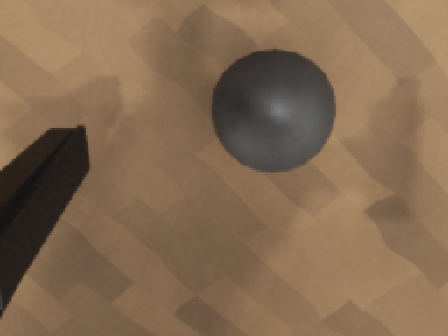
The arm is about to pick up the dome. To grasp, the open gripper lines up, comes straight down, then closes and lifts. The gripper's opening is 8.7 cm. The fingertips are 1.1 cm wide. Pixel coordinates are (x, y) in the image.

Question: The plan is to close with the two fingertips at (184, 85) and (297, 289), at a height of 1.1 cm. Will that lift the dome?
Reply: No
